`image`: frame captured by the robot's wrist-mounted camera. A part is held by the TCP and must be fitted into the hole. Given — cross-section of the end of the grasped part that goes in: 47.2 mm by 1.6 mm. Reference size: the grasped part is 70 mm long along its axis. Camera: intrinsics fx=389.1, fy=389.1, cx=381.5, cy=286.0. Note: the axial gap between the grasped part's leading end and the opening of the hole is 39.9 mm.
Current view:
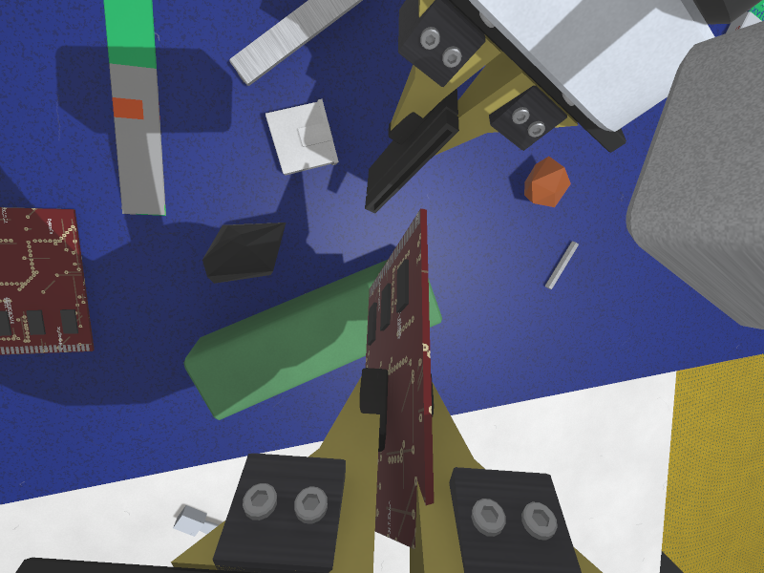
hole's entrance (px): (405, 175)
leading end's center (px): (392, 255)
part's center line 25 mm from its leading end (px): (391, 336)
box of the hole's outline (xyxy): [369, 129, 452, 211]
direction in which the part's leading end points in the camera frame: [0.03, -0.89, 0.45]
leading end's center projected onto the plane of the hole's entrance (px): (398, 158)
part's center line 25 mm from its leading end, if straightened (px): (388, 335)
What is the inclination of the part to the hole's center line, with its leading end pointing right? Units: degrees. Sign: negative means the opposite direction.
-1.7
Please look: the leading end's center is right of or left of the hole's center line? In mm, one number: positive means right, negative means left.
-2.9
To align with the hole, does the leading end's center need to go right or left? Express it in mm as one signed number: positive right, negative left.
2.9
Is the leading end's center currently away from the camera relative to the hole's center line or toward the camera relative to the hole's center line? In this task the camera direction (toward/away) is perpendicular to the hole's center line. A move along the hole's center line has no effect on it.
toward
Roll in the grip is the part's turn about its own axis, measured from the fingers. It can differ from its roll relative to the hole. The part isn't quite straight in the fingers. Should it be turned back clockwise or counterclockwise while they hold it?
It should be turned back counterclockwise, 15.0 degrees.
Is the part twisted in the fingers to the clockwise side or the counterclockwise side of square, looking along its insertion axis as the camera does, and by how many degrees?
the clockwise side, 15.0 degrees
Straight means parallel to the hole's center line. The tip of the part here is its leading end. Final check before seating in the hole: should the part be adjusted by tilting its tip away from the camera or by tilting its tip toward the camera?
It should be adjusted by tilting its tip 2.0° away from the camera.
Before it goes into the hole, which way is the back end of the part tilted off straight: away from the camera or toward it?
The back end is tilted 2.0° away from the camera.
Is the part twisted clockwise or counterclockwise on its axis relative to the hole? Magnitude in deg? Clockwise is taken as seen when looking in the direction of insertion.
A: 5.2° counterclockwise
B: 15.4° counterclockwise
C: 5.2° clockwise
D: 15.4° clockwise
B
